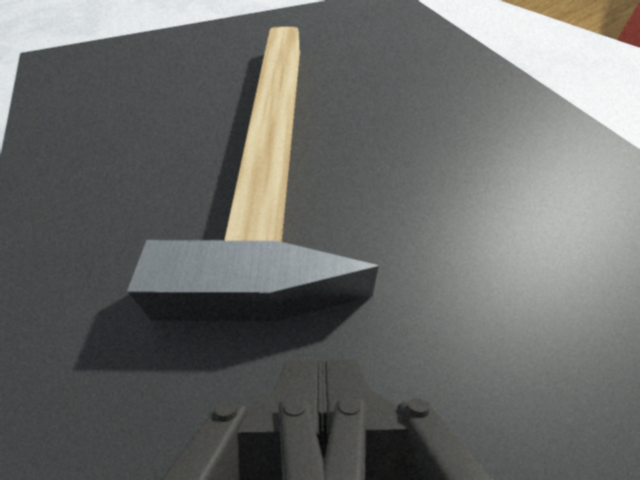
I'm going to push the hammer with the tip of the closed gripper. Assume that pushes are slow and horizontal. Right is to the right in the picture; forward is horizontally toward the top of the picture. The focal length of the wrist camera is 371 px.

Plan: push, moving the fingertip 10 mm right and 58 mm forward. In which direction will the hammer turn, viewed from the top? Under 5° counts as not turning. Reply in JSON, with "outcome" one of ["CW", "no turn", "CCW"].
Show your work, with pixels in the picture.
The push goes from (322, 387) to (347, 230).
In the picture, it goes mostly up.
The center of mass is at (245, 251).
The push's line passes right of the center of mass.
Pushing up, right of the center of mass, turns it counterclockwise.
Answer: {"outcome": "CCW"}

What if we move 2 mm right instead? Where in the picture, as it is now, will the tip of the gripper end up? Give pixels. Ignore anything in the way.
(328, 386)

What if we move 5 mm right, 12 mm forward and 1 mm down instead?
(337, 348)
